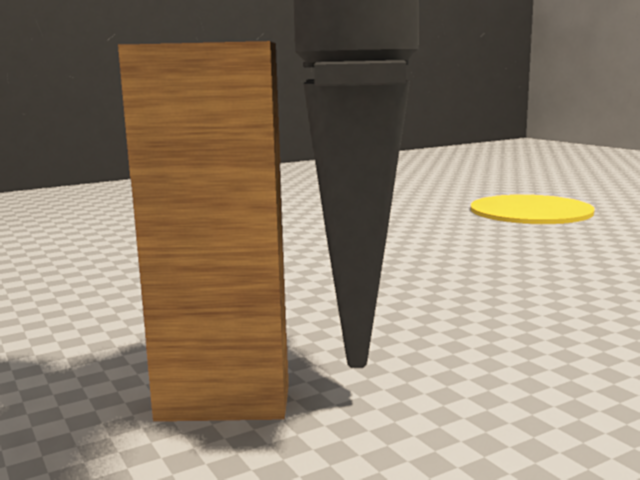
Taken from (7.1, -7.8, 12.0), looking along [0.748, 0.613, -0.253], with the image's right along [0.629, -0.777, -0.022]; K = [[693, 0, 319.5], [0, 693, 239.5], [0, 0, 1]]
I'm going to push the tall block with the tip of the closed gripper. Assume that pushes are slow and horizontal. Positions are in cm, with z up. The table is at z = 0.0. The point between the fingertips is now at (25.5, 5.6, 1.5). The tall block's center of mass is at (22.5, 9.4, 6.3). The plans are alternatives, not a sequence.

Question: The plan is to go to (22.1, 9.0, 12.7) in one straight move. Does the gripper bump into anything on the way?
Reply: Yes

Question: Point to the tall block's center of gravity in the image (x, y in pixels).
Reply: (213, 235)

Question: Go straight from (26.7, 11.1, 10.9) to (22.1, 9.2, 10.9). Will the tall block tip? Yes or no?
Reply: Yes
